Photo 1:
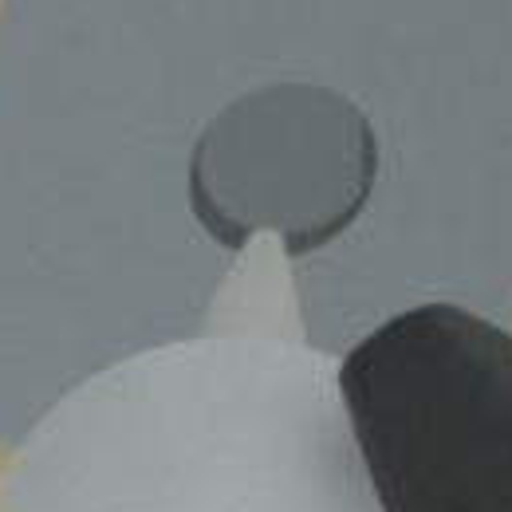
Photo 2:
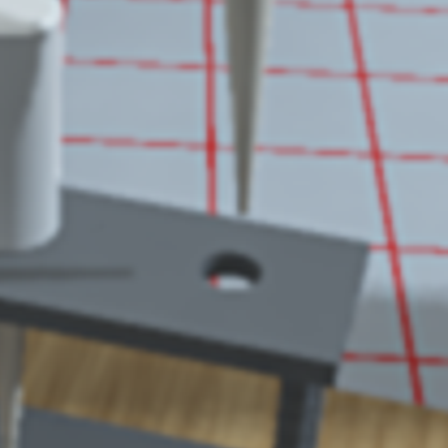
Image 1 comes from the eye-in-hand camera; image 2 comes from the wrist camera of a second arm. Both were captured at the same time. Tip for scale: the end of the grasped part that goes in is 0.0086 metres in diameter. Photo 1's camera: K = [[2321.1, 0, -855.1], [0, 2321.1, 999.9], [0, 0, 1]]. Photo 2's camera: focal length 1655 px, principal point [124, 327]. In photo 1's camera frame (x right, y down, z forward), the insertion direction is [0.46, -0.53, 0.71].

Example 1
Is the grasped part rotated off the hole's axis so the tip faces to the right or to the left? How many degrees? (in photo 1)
left, 2°

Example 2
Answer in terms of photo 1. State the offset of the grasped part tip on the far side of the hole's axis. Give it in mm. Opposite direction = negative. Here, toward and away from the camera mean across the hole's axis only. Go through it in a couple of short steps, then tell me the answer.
Photo 1: tip at [264, 245], hole at [280, 172]
Photo 2: tip at [244, 213], hole at [231, 270]
Let g be the gap along the axis, d the offset away from photo 1's camera, and s the offset to the right in photo 1
s ≈ 0.6 mm
In photo 1 it looks 3.5 mm out along the axis: 0.26 g + 0.96 d - 0.01 s = 3.5
In photo 2 it looks 8.1 mm out along the axis: 0.82 g - 0.09 d + 0.57 s = 8.1
Solving: g = 9.6 mm, d = 1.1 mm
Answer: +1.1

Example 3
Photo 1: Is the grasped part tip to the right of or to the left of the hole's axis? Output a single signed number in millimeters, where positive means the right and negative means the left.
+0.6

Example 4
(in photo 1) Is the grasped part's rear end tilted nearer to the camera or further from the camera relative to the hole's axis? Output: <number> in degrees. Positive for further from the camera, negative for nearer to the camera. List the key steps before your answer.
If it were straight, the grasped part would be seen about 17° from end-on
It's seen about 13° from end-on
Its rear end leans 17 - 13 = 4° nearer to the camera, so its tip points further from the camera
Answer: -4
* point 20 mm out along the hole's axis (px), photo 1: [234, 287]
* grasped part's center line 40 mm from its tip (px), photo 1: [219, 489]
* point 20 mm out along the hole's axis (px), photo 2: [242, 150]
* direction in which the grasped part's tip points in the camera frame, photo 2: [0.02, 0.83, 0.56]
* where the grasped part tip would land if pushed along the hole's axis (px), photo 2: [238, 269]
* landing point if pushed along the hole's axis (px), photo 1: [285, 192]
